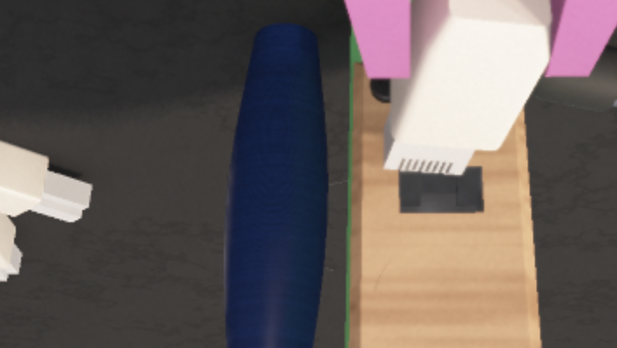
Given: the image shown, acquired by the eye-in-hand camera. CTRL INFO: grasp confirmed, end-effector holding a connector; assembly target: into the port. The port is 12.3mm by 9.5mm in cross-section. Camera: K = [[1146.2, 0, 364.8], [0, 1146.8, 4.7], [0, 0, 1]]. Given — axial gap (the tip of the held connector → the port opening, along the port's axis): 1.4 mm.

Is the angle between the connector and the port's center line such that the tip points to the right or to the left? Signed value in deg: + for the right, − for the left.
-11
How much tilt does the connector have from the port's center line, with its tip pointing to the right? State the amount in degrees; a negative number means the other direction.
-11
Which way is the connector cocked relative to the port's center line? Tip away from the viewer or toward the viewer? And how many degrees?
Toward, 3 degrees
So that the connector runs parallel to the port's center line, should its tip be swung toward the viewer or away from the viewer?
Away
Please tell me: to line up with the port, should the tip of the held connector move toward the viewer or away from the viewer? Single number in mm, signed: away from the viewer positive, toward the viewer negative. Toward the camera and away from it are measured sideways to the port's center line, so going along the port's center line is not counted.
-5.2
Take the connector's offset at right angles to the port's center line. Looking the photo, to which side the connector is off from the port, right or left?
Left
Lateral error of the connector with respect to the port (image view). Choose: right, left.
Left
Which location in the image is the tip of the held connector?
(421, 152)
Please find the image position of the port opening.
(441, 189)
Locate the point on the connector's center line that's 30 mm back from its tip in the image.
(470, 44)
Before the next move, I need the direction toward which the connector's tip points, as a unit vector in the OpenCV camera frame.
[-0.16, 0.56, 0.81]
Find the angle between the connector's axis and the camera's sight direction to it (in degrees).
30 degrees
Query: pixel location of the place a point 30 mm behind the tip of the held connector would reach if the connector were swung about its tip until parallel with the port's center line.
(423, 49)
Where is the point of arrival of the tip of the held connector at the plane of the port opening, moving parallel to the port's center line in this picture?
(421, 156)
